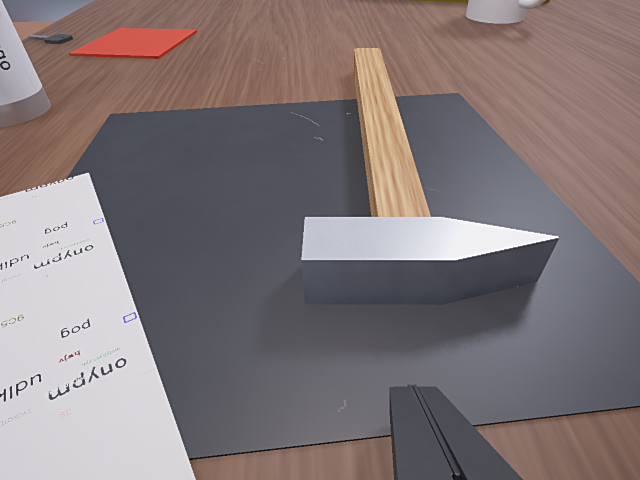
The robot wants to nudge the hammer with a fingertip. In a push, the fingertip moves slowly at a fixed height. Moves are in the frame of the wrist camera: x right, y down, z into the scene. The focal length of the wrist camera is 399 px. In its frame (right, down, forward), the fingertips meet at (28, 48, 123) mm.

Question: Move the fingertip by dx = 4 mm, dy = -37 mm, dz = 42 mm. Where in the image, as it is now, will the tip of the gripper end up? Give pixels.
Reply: (397, 266)

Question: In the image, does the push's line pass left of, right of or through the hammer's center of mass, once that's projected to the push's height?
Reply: Through it

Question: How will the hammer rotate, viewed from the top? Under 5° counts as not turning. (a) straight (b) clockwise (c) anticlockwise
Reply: a
